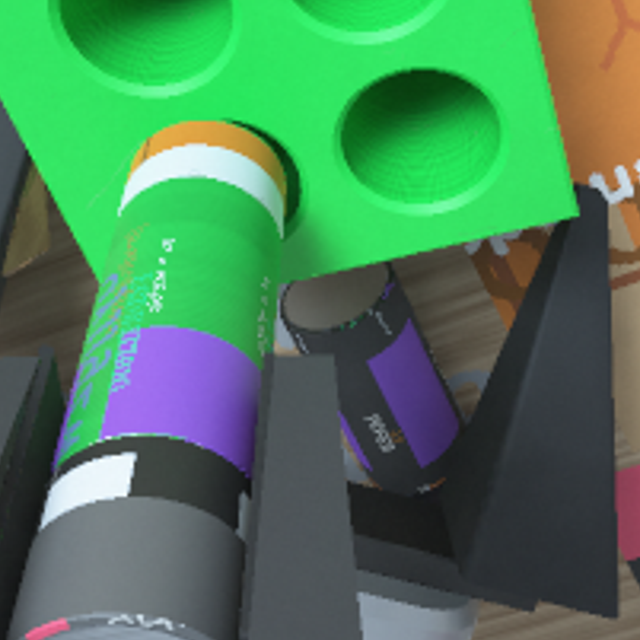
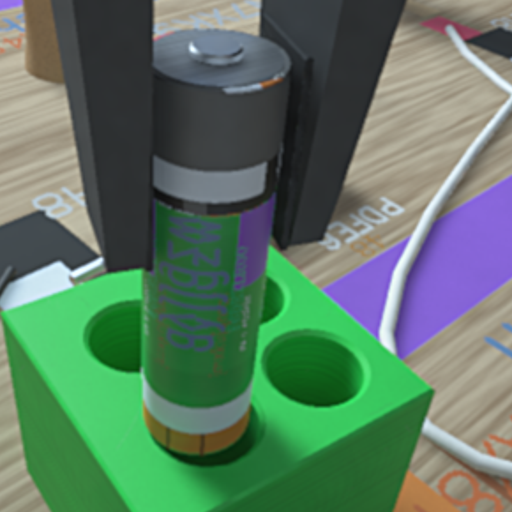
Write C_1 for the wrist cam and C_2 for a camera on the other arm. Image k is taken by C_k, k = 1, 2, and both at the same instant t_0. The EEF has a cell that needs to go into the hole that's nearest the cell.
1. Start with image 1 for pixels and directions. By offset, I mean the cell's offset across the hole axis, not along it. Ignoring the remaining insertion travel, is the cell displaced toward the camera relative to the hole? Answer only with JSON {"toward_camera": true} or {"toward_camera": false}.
{"toward_camera": true}

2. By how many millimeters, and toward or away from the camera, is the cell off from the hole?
1 mm toward the camera.

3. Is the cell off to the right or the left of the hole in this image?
The left

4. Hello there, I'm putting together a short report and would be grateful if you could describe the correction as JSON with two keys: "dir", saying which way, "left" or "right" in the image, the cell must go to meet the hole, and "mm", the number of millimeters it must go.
{"dir": "right", "mm": 2}

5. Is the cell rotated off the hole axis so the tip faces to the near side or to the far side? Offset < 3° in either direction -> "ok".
ok
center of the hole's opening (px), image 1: (222, 192)
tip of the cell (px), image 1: (208, 182)
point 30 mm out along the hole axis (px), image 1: (195, 371)
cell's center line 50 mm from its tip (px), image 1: (150, 527)
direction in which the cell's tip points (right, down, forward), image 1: [-0.02, -0.57, 0.82]
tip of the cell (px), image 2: (195, 413)
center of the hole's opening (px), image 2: (206, 418)
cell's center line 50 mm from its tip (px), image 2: (209, 164)
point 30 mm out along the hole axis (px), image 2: (216, 286)
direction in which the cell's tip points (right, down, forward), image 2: [-0.06, 0.77, 0.64]
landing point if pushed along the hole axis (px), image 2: (195, 414)
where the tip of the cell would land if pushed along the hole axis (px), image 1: (208, 181)
